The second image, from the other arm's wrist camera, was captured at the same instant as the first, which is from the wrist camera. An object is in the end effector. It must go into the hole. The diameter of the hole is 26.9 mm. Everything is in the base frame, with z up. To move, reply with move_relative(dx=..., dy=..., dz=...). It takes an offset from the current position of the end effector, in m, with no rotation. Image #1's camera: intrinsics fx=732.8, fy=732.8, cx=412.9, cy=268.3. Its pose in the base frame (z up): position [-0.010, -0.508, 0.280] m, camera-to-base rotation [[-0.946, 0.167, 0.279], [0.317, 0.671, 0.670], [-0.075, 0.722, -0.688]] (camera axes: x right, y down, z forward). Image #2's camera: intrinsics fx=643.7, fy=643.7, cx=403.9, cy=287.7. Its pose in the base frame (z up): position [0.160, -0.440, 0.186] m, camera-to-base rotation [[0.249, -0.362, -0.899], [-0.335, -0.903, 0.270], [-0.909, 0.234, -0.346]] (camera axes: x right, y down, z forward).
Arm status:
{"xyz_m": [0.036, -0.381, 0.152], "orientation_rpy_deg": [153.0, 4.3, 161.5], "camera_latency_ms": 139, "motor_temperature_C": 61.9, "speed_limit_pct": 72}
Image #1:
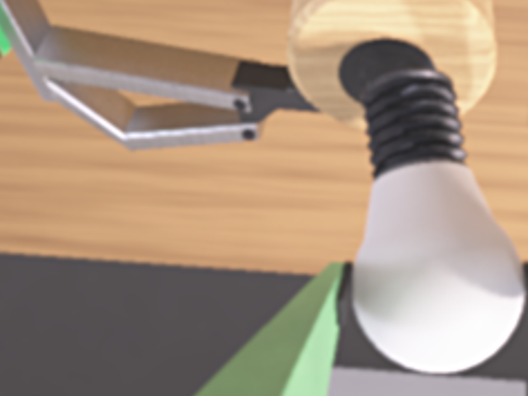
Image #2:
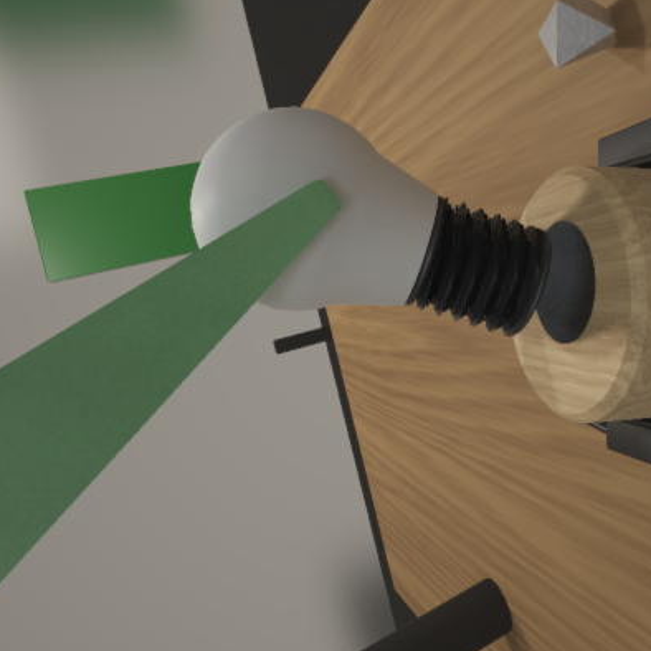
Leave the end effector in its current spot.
move_relative(dx=0.000, dy=0.000, dz=0.000)
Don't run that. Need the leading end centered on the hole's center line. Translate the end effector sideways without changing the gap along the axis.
move_relative(dx=0.005, dy=-0.002, dz=0.000)
